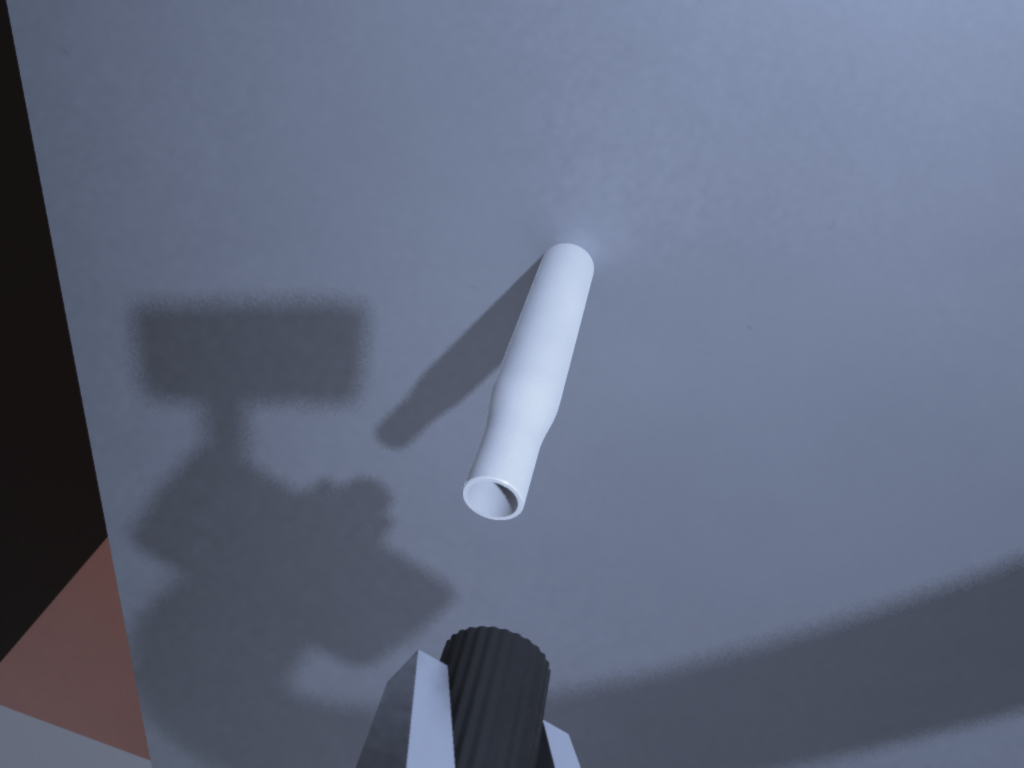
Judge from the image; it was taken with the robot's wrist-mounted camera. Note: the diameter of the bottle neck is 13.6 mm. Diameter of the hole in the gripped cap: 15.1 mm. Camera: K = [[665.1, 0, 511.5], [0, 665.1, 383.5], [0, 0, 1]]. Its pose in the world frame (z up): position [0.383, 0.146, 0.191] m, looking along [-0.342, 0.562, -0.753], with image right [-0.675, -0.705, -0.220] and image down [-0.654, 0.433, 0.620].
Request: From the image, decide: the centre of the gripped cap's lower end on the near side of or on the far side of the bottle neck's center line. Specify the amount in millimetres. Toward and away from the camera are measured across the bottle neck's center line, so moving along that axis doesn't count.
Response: 5.3 mm to the far side
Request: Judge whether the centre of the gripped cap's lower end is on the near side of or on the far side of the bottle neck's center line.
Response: Far side
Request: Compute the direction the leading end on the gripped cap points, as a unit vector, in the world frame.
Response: [-0.08, 0.12, -0.99]
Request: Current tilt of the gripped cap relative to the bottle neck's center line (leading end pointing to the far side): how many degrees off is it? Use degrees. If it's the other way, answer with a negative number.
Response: 8.4
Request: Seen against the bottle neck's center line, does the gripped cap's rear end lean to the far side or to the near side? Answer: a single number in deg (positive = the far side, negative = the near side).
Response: -8.4
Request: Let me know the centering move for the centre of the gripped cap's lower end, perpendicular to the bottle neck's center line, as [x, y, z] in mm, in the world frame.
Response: [10.8, 1.3, 0.0]
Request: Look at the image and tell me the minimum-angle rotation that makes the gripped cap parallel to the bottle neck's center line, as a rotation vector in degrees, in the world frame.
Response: [-7, -5, 0]
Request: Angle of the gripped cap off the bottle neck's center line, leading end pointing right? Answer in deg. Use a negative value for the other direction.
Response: -0.3
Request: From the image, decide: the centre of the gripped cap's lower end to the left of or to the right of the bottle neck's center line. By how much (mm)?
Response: 9.5 mm right
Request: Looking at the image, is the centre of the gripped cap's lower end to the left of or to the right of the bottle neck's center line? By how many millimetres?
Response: 9.5 mm right
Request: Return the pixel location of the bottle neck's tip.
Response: (492, 499)
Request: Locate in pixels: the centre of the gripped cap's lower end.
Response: (496, 663)
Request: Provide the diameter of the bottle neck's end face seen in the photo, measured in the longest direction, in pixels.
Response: 64
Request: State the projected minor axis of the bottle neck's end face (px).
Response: 41
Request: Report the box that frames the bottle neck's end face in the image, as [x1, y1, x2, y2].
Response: [461, 477, 523, 520]
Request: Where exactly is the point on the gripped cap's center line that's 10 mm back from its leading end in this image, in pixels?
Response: (484, 714)
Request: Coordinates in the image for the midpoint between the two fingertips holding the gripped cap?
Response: (480, 704)
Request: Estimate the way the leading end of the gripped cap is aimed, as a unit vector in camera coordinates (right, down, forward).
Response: [0.19, -0.51, 0.84]
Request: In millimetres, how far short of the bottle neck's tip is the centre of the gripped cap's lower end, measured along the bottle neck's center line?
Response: 31.4 mm
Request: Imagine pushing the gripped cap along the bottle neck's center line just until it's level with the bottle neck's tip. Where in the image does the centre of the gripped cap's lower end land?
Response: (530, 527)
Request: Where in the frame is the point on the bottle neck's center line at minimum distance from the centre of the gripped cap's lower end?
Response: (449, 633)
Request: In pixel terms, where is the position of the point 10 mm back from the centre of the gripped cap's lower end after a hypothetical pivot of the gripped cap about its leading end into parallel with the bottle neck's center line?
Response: (482, 718)
